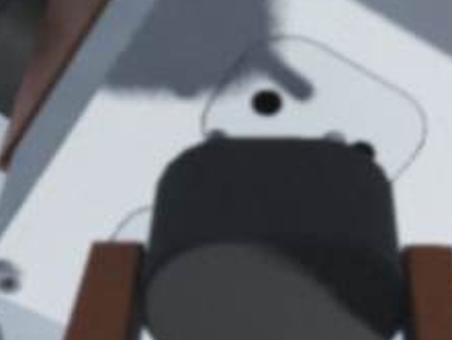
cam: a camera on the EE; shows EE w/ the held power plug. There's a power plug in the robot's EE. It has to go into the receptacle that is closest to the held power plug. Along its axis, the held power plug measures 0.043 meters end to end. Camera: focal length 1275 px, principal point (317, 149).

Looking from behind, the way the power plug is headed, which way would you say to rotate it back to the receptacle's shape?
Clockwise.

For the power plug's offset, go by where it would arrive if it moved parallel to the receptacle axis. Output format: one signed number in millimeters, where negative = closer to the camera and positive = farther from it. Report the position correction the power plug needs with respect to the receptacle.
2.7

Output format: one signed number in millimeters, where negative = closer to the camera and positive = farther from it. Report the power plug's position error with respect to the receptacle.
-2.7

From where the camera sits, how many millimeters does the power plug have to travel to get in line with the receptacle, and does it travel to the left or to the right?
6.4 mm, to the right
